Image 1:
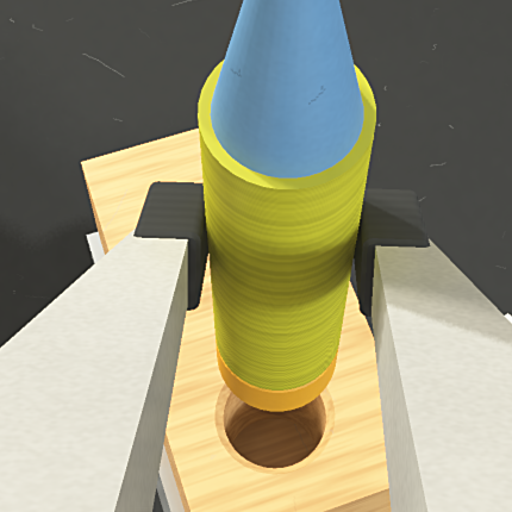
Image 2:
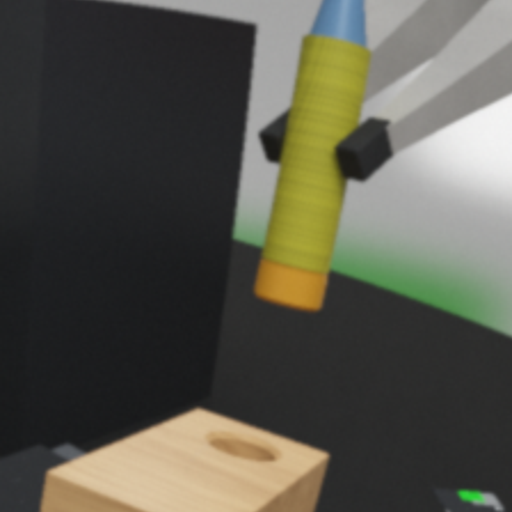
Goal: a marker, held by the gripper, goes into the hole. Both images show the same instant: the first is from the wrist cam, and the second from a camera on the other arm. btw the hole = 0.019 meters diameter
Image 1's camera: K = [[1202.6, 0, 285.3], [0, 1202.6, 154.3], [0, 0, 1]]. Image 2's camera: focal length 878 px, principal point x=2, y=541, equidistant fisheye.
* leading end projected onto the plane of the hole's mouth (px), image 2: x=254, y=444
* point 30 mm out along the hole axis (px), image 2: x=267, y=339
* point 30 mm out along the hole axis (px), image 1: x=276, y=352
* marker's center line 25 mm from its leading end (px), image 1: x=279, y=289
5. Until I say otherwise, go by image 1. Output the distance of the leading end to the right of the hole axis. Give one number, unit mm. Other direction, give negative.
0
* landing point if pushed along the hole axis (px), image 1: x=274, y=439
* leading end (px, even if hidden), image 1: x=276, y=355
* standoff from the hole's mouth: 40 mm
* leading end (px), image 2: x=286, y=302
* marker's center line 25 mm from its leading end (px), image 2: x=306, y=210
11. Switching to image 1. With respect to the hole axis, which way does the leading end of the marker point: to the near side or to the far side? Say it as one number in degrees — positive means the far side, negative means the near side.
1
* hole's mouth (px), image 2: x=243, y=445
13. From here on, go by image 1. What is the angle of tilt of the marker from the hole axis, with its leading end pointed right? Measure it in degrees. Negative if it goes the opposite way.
0
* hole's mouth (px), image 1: x=274, y=414
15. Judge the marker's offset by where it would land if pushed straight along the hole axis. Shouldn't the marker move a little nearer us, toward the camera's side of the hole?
No
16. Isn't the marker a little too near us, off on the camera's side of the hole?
Yes
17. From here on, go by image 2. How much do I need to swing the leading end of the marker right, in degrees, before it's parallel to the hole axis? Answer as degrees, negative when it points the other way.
1
